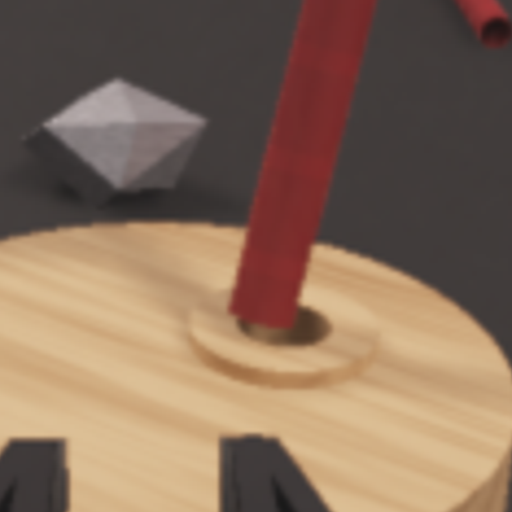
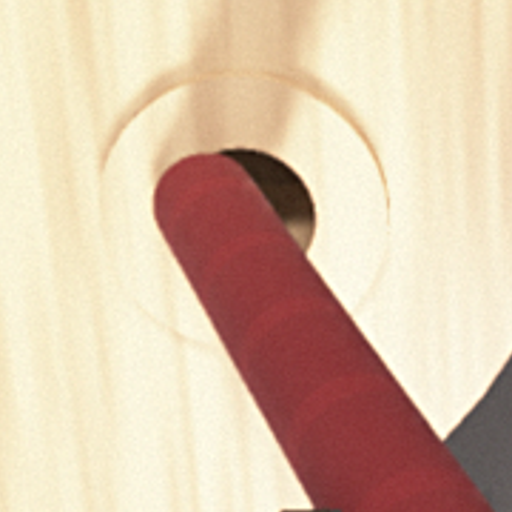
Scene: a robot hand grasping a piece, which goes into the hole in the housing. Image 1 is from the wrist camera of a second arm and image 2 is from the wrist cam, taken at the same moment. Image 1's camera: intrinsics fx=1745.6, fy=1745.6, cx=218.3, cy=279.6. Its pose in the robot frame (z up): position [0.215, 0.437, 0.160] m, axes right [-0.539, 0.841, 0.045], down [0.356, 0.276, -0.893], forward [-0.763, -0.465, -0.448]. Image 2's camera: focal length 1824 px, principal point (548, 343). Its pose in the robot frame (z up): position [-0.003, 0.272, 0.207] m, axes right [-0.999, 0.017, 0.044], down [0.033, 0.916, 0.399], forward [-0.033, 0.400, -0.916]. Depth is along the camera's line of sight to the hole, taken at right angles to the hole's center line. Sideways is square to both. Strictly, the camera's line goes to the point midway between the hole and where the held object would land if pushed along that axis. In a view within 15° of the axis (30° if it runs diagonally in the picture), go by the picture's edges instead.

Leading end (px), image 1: (260, 318)
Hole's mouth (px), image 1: (284, 324)
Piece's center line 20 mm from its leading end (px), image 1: (294, 183)
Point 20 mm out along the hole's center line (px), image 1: (293, 198)
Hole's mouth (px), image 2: (244, 217)
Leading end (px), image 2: (203, 202)
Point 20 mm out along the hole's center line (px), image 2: (218, 296)
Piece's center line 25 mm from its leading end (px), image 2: (266, 300)
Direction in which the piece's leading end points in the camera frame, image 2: [-0.37, -0.39, 0.85]
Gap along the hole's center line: 2 mm
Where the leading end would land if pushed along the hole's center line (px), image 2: (206, 196)
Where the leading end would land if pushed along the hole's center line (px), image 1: (259, 329)

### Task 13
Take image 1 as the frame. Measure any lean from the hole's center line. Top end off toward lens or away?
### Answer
away

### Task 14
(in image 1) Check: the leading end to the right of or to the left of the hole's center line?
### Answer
Left

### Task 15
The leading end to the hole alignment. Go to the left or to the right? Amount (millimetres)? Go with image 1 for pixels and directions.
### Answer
4 mm right

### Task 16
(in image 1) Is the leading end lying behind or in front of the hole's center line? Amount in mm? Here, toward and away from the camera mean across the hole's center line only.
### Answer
2 mm in front

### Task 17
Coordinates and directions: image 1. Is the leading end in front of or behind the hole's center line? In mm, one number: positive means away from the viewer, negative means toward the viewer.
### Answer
-2

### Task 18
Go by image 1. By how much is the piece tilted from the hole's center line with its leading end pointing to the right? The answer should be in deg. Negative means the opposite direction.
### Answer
-10

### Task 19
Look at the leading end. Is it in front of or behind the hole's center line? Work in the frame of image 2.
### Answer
In front
